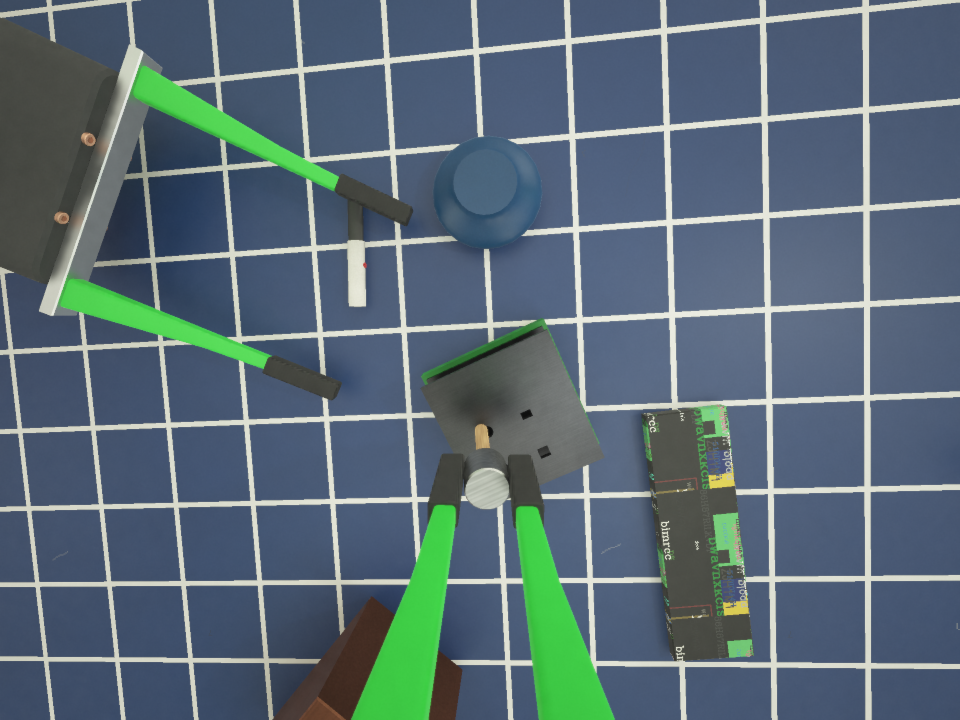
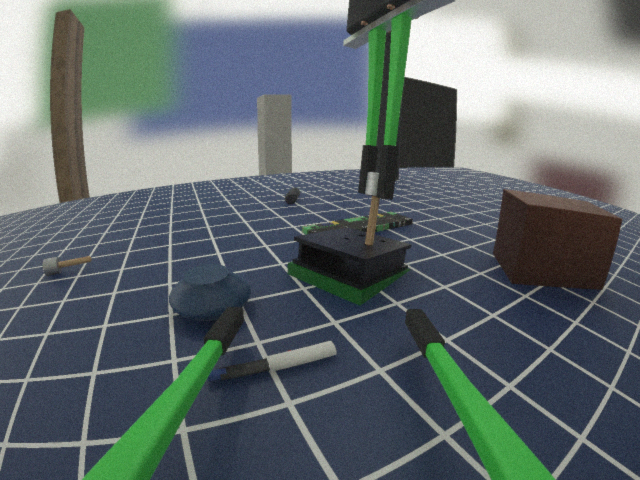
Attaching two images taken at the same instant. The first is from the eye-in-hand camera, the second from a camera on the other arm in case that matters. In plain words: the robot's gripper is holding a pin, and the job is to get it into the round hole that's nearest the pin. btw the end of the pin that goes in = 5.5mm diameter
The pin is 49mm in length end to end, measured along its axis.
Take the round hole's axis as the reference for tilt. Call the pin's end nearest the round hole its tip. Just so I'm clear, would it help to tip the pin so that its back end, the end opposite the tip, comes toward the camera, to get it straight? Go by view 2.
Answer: Yes
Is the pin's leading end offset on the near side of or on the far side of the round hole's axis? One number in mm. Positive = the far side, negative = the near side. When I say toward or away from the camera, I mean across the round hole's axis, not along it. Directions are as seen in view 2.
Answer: -3.0
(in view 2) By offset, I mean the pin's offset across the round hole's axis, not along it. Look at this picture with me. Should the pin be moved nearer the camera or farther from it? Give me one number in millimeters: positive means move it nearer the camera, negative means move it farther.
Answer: -3.0 mm
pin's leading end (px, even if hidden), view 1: (481, 429)
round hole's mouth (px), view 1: (486, 432)
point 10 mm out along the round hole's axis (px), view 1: (486, 440)
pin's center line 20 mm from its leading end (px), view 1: (483, 449)
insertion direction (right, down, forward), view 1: [0.02, -0.17, 0.98]
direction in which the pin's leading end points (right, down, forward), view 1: [-0.04, -0.24, 0.97]
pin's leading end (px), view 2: (368, 245)
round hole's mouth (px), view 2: (368, 244)
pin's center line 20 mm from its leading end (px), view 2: (373, 216)
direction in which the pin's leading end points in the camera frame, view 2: [-0.13, 0.98, 0.17]
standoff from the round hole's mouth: 0.3 mm
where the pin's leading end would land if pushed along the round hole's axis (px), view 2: (368, 245)
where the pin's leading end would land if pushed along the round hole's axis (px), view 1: (481, 428)
